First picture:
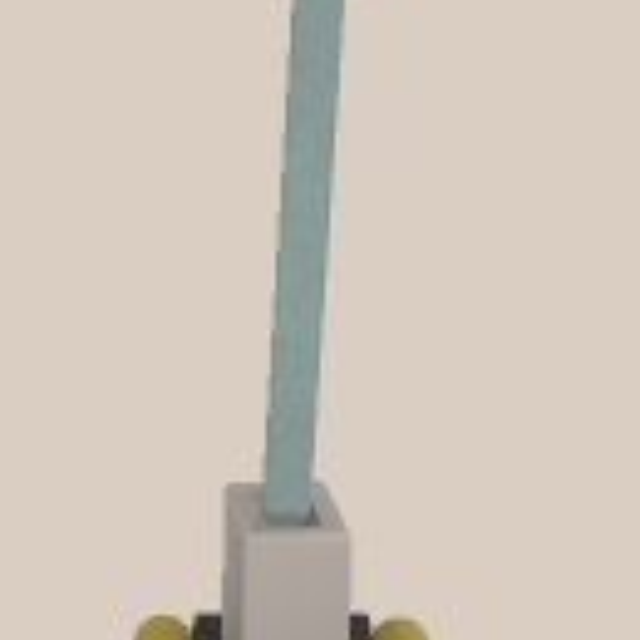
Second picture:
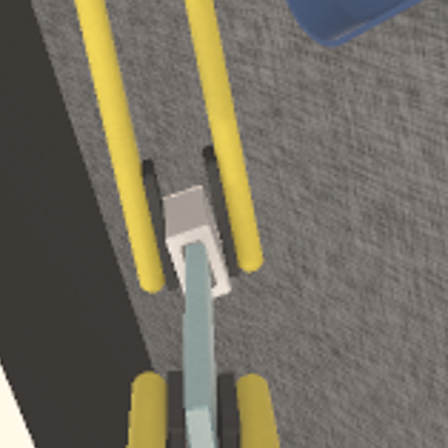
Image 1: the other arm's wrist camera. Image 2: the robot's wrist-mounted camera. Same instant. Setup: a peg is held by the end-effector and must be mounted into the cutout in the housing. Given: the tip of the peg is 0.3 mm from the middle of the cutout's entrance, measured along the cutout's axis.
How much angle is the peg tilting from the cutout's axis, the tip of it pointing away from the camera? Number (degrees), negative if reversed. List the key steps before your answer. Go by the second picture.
If it were straight, the peg would be seen about 16° from end-on
It's seen about 19° from end-on
Its tail end leans 19 - 16 = 3° away from the camera, so its tip points toward the camera
Answer: -3

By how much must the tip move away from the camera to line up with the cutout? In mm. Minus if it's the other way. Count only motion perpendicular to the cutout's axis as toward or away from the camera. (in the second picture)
0.0

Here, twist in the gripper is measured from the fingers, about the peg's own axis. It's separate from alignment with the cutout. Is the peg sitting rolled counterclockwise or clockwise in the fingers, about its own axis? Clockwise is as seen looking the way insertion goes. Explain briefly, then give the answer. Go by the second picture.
Across its tip, its midline runs from [188, 268] to [208, 265]
Square in the fingers, that would run from [188, 266] to [208, 266]
So it's rolled about 9° counterclockwise
Answer: counterclockwise

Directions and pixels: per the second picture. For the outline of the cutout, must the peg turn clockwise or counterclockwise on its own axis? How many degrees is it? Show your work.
Across its tip, its midline runs from [188, 268] to [208, 265]
Matched to the cutout, that would run from [189, 269] to [208, 263]
So it's rolled about 10° clockwise
Answer: counterclockwise, 10°
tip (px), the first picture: [286, 502]
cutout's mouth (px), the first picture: [286, 507]
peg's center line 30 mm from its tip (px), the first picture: [314, 65]
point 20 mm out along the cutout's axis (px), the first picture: [293, 223]
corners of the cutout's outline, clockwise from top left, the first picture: [251, 488], [304, 487], [323, 526], [267, 527]
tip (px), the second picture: [198, 266]
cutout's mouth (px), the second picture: [198, 266]
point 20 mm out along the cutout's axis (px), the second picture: [203, 302]
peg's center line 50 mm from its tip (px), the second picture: [200, 390]
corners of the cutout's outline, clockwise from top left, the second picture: [179, 246], [201, 238], [217, 285], [195, 293]
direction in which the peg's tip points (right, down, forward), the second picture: [0.04, -0.38, 0.92]
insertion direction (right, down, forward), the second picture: [0.01, -0.33, 0.94]
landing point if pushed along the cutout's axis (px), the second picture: [198, 266]
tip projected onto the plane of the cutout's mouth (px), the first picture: [286, 507]
